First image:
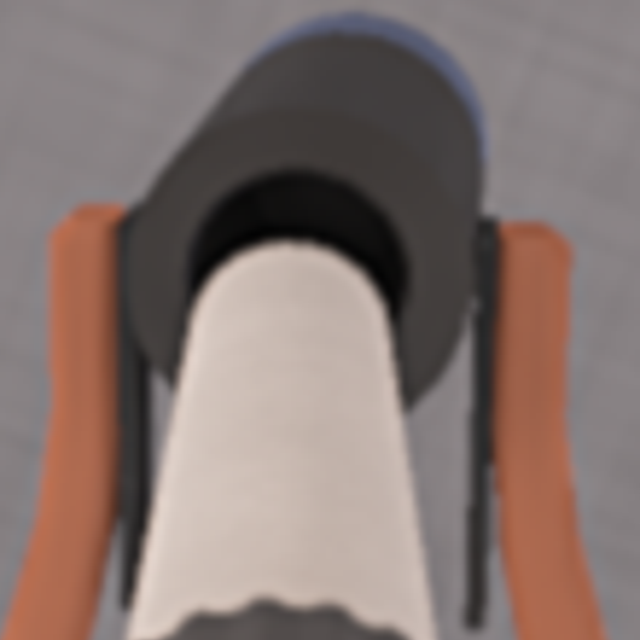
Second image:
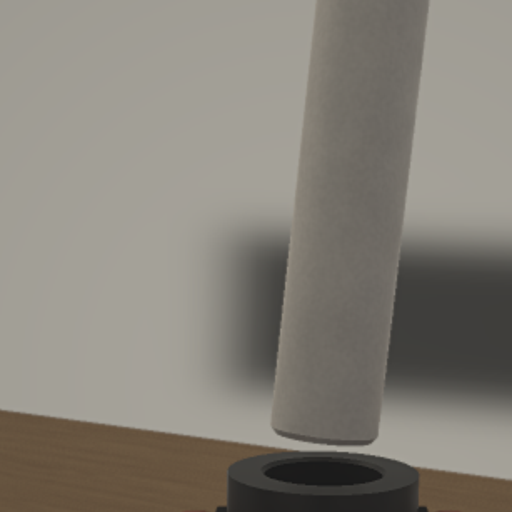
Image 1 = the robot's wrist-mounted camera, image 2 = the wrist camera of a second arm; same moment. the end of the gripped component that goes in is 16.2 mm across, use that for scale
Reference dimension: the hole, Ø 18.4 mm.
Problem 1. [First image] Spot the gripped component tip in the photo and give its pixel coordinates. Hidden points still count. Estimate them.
(289,339)

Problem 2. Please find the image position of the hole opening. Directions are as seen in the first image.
(298,279)

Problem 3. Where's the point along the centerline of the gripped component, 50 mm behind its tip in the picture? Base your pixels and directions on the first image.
(285,507)

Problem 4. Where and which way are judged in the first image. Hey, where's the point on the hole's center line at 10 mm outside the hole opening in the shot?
(287,306)

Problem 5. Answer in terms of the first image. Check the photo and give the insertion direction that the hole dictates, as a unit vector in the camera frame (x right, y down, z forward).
[0.09, -0.21, 0.97]

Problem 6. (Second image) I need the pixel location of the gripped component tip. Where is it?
(323,436)

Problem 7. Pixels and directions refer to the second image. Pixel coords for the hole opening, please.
(323,470)

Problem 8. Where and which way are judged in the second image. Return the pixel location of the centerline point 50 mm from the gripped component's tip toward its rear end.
(361,97)

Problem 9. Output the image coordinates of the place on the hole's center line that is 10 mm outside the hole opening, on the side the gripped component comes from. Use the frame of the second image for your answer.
(324,406)

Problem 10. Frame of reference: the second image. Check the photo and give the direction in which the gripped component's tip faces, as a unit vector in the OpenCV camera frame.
[-0.11, 0.99, 0.07]

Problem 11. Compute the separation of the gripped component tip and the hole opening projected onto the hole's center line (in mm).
6 mm

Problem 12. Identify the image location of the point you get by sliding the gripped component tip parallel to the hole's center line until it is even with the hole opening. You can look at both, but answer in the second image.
(322,475)

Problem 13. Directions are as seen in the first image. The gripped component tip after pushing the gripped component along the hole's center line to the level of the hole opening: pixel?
(296,322)

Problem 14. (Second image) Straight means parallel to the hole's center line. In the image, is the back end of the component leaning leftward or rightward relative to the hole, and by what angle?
Rightward, 5°

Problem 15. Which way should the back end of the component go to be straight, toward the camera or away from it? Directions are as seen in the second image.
Toward the camera, by 2°.

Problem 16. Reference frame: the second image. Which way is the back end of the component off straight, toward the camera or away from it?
Away from the camera, by 2°.

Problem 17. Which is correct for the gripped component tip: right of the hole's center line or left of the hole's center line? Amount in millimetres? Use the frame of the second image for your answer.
0 mm

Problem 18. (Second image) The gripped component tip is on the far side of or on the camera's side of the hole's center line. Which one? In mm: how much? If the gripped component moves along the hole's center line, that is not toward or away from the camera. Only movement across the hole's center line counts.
camera's side, 4 mm

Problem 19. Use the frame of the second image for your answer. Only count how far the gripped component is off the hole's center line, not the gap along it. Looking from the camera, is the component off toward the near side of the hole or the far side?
Near side

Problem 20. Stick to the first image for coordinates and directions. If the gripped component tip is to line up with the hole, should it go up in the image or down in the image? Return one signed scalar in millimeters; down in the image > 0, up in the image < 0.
-4
